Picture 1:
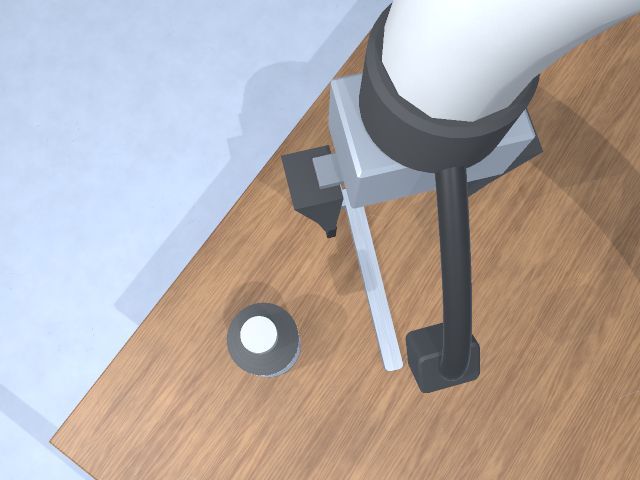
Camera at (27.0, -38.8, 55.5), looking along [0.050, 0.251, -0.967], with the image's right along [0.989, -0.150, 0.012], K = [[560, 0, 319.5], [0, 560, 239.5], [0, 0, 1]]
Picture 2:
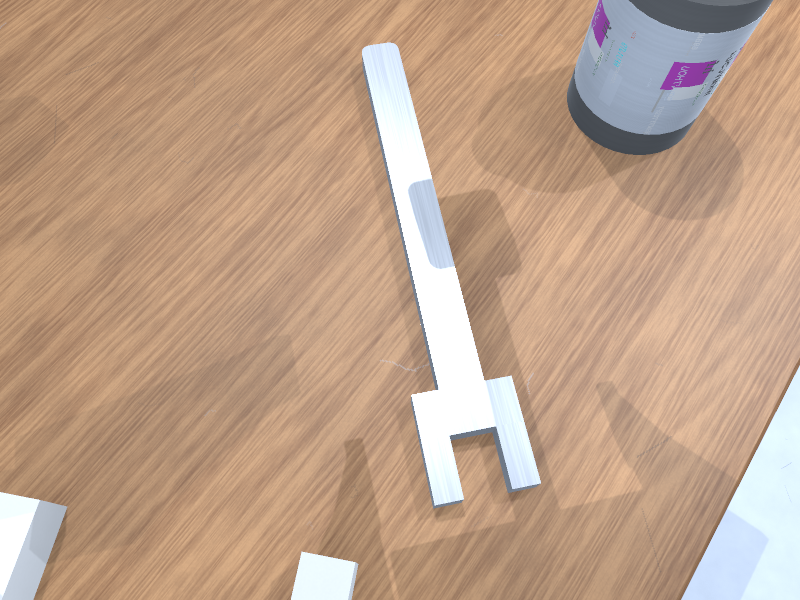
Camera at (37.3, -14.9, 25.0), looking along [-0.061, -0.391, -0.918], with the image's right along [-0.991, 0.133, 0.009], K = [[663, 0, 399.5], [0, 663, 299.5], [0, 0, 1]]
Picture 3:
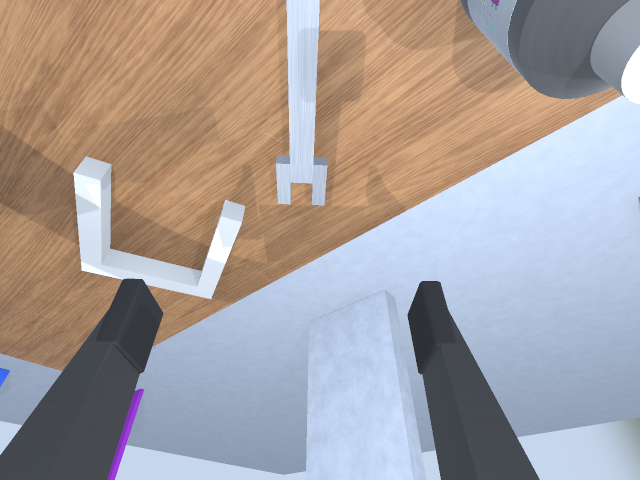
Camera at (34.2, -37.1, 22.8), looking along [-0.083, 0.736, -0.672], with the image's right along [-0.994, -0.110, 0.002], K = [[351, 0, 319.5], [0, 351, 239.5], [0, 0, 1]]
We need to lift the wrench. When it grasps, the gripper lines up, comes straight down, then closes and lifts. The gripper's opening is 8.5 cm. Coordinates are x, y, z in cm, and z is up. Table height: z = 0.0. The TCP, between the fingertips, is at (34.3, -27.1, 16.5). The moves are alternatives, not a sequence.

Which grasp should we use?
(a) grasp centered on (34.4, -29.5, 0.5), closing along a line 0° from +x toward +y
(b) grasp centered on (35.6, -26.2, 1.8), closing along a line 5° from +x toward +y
(a)

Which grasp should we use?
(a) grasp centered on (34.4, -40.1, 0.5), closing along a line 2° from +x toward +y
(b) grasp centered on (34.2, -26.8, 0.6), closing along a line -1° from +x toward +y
(b)

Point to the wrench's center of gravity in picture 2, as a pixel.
(429, 262)
